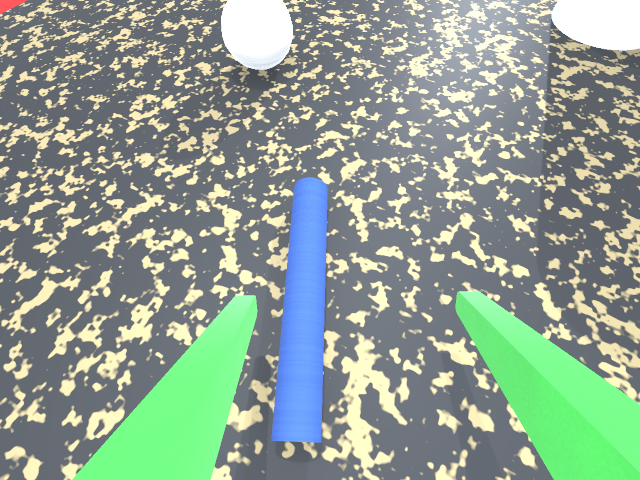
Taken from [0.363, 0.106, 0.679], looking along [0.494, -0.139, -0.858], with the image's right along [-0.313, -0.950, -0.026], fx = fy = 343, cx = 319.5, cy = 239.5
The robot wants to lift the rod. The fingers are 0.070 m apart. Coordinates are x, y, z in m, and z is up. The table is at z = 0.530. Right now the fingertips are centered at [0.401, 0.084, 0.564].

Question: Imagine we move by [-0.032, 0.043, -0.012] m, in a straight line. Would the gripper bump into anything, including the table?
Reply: No

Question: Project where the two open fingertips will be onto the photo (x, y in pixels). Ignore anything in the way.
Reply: [154, 448] and [374, 445]
